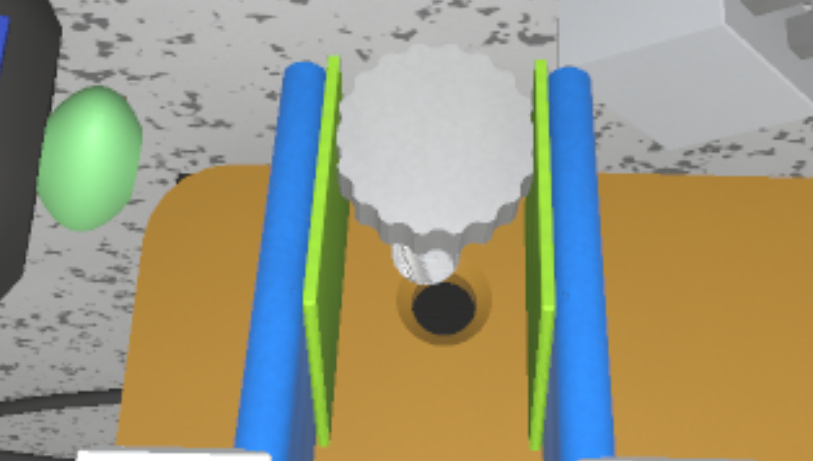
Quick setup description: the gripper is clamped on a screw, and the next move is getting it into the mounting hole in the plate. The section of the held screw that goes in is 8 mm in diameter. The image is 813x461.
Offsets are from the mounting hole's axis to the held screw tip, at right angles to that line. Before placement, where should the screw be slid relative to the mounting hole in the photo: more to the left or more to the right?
It should be slid more to the right.
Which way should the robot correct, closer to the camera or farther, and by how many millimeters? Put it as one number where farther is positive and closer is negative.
+2.5 mm
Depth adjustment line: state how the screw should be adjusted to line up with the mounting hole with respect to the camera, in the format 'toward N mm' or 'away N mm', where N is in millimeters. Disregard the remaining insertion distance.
away 2.5 mm
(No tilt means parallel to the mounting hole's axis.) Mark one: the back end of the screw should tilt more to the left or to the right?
left
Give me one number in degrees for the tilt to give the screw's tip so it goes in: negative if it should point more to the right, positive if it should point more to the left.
-2°
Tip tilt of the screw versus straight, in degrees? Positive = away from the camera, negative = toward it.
+2°
